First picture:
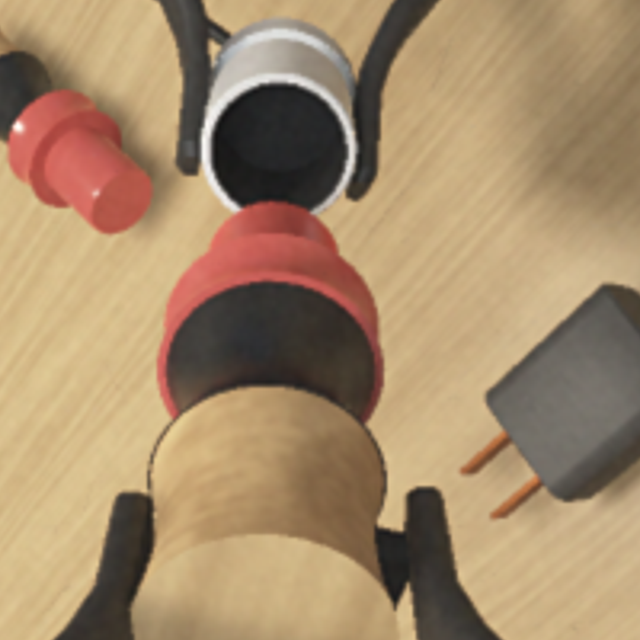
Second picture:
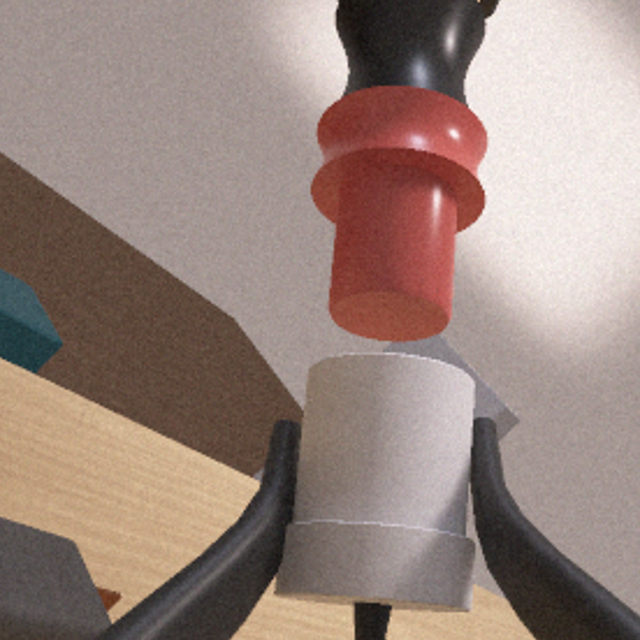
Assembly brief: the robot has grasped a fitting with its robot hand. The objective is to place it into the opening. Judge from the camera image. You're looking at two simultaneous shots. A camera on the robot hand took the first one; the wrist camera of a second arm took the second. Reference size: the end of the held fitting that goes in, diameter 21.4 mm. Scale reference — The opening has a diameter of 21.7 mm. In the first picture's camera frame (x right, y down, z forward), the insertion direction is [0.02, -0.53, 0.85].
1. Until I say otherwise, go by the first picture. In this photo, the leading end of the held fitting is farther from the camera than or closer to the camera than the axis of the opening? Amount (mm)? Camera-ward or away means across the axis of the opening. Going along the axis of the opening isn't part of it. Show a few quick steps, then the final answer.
The first picture: tip at [273, 262], opening at [278, 152]
The second picture: tip at [389, 318], opening at [391, 378]
Let g be the gap along the axis, d the offset away from the first picture's camera, and s the offset to the right in the first picture
s ≈ 0.0 mm
In the first picture it looks 17.0 mm out along the axis: 0.3 g + 0.95 d = 17.0
In the second picture it looks 10.2 mm out along the axis: 0.96 g - 0.29 d + 0.03 s = 10.2
Solving: g = 14.6 mm, d = 13.3 mm
So: Farther, 13.3 mm
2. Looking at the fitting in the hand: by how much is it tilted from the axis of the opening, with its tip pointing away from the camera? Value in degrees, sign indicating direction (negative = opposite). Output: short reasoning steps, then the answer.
Tip at [273, 262]
50 mm back along its center line: [268, 435]
If it were straight, that would be at [267, 413]
The difference has a component of 22.6 px farther from the camera
At about 6.85 px/mm, that's 22.6 / 6.85 = 3.3 mm
Its back end leans asin(3.3 / 50) = 4° that way, so its tip points closer to the camera
So: -4
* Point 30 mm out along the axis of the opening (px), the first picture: [275, 216]
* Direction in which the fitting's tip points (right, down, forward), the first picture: [0.01, -0.58, 0.81]
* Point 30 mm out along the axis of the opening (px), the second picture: [406, 200]
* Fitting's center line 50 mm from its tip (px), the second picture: [407, 74]
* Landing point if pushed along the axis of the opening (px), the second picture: [382, 400]
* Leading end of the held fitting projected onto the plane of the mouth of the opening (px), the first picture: [275, 229]
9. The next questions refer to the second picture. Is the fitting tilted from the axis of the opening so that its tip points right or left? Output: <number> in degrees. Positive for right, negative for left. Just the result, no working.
1
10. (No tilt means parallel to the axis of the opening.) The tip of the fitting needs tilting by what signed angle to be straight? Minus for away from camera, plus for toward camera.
-4°
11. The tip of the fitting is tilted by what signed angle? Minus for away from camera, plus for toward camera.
+4°
